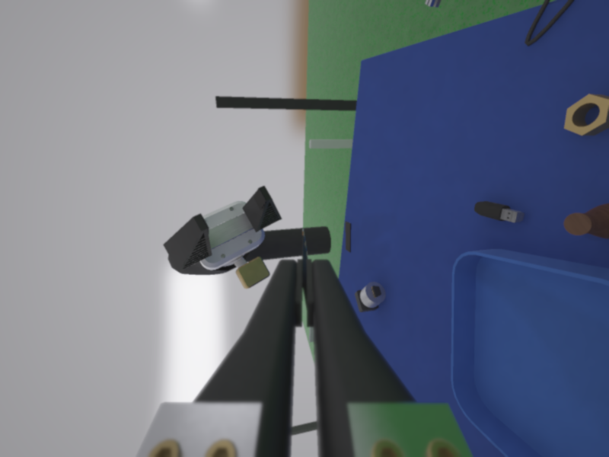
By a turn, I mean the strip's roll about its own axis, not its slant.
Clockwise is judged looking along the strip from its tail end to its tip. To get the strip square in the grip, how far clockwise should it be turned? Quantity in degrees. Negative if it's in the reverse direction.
8

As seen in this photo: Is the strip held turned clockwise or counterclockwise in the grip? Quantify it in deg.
8° counterclockwise

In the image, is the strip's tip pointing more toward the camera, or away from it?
away

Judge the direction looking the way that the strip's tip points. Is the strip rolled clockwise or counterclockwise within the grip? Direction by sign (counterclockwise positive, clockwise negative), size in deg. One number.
8
